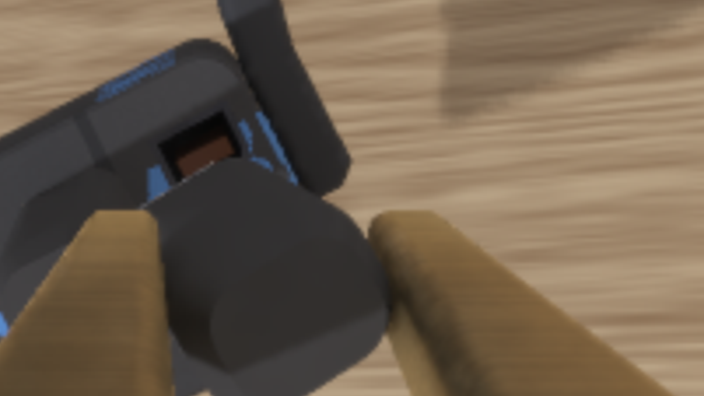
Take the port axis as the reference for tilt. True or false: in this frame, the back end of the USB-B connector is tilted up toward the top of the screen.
True
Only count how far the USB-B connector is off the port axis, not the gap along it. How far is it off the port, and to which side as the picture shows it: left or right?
2 mm to the left
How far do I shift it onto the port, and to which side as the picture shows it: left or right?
2 mm to the right
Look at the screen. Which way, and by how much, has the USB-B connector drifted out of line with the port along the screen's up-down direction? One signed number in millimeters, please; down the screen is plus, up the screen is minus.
-3 mm
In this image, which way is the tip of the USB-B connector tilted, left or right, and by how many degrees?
Left, 6 degrees
